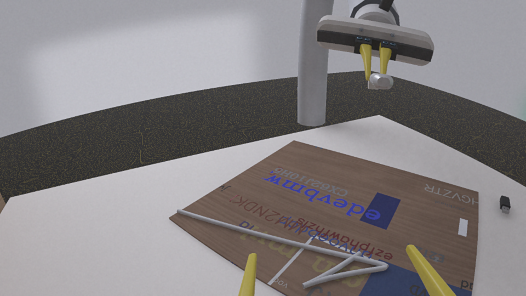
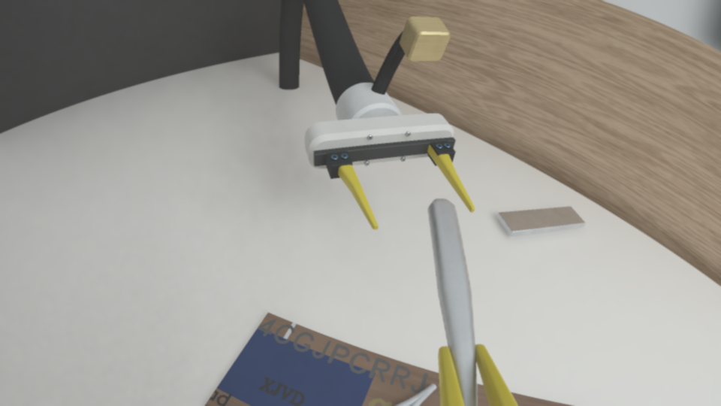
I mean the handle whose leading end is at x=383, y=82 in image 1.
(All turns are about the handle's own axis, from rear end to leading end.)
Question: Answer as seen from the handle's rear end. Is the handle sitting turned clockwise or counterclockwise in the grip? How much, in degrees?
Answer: 6 deg clockwise
